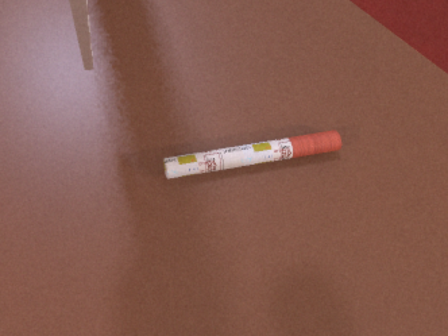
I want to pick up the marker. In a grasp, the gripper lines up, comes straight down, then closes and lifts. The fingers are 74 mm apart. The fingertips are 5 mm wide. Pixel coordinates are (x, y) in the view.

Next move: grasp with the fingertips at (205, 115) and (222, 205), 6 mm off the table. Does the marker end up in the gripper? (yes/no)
yes
